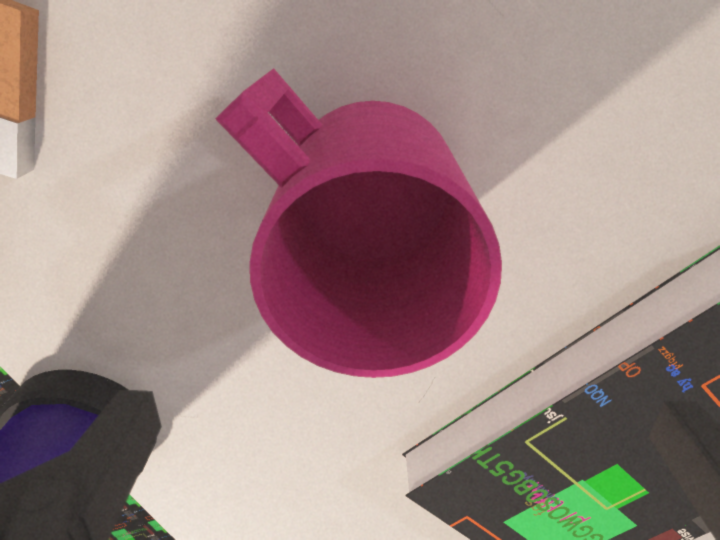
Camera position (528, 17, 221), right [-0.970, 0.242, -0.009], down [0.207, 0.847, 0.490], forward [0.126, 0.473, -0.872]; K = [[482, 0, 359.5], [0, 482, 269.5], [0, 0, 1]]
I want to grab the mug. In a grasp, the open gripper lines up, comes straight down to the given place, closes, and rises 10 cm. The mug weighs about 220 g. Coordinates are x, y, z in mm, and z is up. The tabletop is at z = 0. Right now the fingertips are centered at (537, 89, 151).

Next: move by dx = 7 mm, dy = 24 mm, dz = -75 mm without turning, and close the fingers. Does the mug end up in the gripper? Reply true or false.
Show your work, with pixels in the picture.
Open fingertips: (246, 304) and (521, 309)
Their height above the table: 76 mm
Way in: clear.
The fingers overlap it by 12 mm from their tips.
Width at the pads: 73 mm
Once gripped, the pads press on it about 20° from head-on.
Weight: about 220 g
Center of mass: (363, 208), 23 mm horizontally from the middle of where it's gripped
The pads can hold that.
Answer: true
